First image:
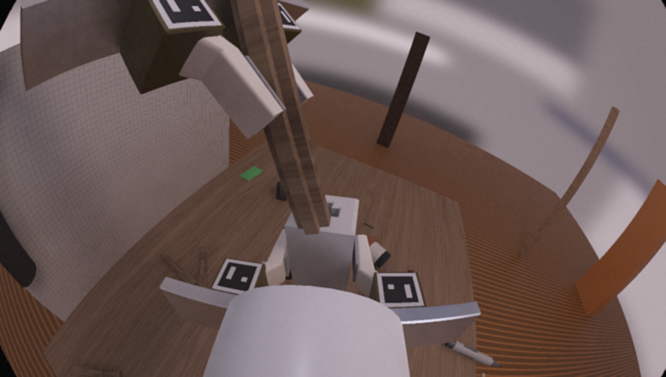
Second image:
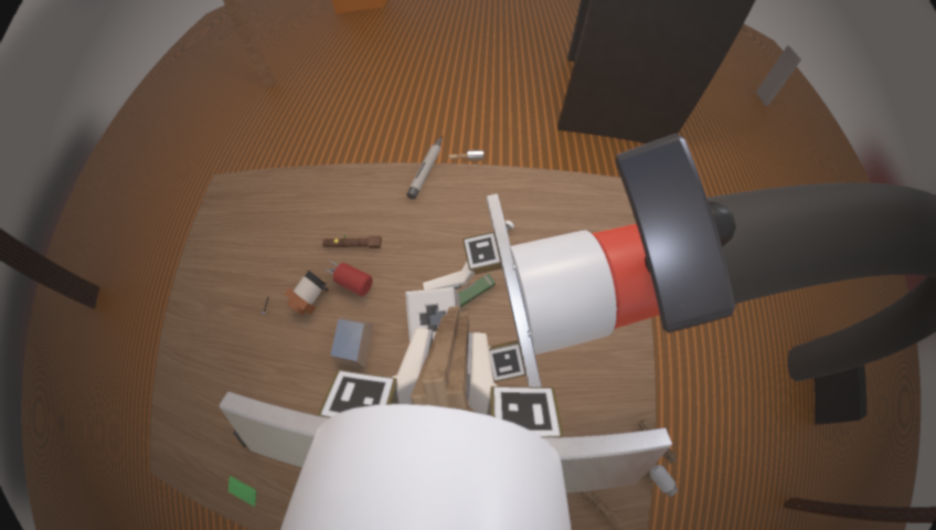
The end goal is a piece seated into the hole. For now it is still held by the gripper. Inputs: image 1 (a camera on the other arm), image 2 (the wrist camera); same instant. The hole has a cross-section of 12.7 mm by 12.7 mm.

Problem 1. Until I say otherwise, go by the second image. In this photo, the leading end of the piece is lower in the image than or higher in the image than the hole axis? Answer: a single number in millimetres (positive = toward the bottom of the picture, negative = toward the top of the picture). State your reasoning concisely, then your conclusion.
Tip at (456, 318), hole at (432, 318)
Gap along the axis ≈ 1.5 mm
Pushed straight in, it lands at (456, 318)
Its miss has a component of 0.4 px toward the top of the picture
Scale that way ≈ 2.15 px/mm
Offset = 0.4 / 2.15 = 0.2 mm
Answer: -0.2
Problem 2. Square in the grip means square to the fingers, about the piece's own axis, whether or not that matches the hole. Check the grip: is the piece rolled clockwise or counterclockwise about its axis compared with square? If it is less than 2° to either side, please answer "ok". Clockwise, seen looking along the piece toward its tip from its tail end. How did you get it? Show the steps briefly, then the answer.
Across its tip, its midline runs from (444, 320) to (467, 316)
Square in the fingers, that would run from (444, 317) to (467, 319)
So it's rolled about 13° counterclockwise
Answer: Counterclockwise
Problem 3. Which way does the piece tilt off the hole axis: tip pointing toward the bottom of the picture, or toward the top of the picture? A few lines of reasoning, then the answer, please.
Tip at (456, 318)
50 mm back along its center line: (448, 355)
If it were straight, that would be at (443, 316)
The difference has a component of 39.2 px toward the bottom of the picture
At about 3.23 px/mm, that's 39.2 / 3.23 = 12.1 mm
Its tail end leans asin(12.1 / 50) = 14° that way, so its tip points toward the top of the picture
Answer: Up
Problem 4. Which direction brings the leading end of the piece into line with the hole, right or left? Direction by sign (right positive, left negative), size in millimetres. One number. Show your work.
Tip at (456, 318), hole at (432, 318)
Gap along the axis ≈ 1.5 mm
Pushed straight in, it lands at (456, 318)
Its miss has a component of 23.7 px right
Scale that way ≈ 2.14 px/mm
Offset = 23.7 / 2.14 = 11.1 mm
Answer: -11.1
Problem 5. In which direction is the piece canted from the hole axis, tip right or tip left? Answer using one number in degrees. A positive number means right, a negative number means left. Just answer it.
-1
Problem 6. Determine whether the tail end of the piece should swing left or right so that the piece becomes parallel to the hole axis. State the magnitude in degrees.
1° left
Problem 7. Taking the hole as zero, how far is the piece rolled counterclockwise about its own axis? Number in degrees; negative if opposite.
3
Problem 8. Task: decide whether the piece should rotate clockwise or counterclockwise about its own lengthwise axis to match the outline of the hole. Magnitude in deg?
3° clockwise
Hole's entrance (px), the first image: (323, 209)
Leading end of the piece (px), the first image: (315, 224)
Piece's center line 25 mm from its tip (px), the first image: (295, 162)
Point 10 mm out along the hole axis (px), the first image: (323, 188)
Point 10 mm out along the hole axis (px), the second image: (429, 318)
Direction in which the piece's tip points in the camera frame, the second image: [-0.01, -0.07, 1.00]
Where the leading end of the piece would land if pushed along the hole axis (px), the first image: (315, 227)
